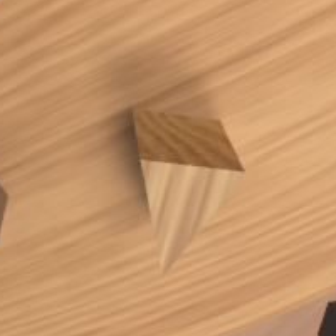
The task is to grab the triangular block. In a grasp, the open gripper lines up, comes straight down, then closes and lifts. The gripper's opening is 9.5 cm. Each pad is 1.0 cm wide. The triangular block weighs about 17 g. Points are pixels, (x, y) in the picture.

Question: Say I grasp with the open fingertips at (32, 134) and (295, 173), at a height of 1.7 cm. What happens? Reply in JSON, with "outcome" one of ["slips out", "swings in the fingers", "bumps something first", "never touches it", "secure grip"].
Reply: {"outcome": "secure grip"}
